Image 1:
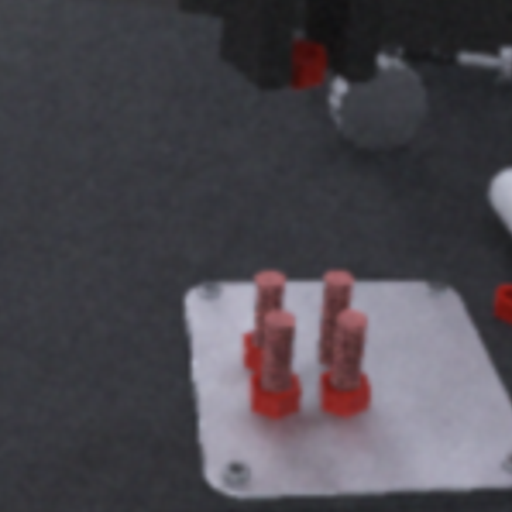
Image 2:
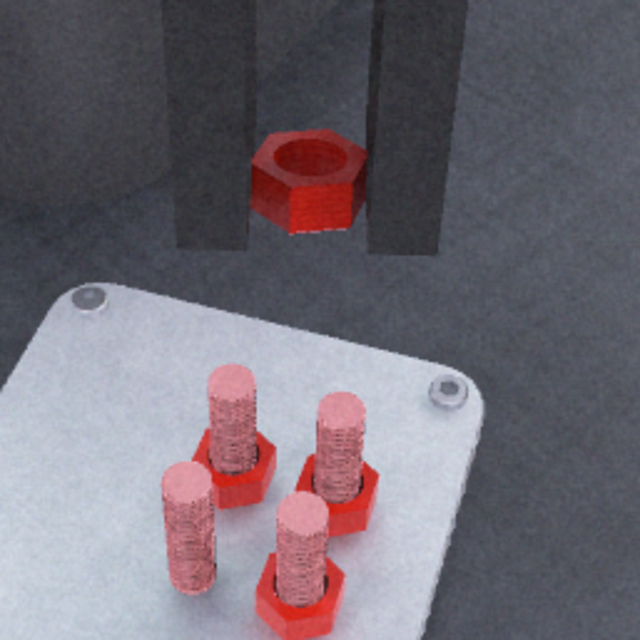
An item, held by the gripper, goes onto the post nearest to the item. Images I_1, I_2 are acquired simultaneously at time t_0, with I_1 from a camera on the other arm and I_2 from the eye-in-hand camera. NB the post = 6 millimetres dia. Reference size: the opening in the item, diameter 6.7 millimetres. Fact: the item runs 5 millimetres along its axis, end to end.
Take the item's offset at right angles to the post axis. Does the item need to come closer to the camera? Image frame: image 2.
Yes.
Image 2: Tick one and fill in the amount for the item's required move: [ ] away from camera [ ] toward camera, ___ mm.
Toward camera, 4 mm
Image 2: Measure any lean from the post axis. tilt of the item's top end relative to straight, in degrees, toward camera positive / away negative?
-12°
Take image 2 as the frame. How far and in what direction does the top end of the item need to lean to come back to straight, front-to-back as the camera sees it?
12° toward the camera
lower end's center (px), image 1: [294, 75]
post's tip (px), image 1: [271, 278]
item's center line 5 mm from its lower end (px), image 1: [298, 51]
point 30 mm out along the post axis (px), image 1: [279, 139]
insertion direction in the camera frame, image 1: [-0.02, 0.84, 0.54]
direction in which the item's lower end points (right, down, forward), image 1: [-0.09, 0.72, 0.68]
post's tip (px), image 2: [302, 512]
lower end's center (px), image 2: [308, 204]
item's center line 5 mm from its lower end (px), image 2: [310, 158]
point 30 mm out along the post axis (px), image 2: [308, 337]
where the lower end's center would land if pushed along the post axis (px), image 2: [300, 482]
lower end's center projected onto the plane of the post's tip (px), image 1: [280, 287]
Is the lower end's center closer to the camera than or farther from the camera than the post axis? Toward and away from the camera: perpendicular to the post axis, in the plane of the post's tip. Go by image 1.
closer
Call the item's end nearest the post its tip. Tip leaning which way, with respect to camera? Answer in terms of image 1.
Away from the camera.
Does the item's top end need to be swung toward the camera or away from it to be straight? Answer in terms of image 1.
The top end needs to be swung away from the camera.
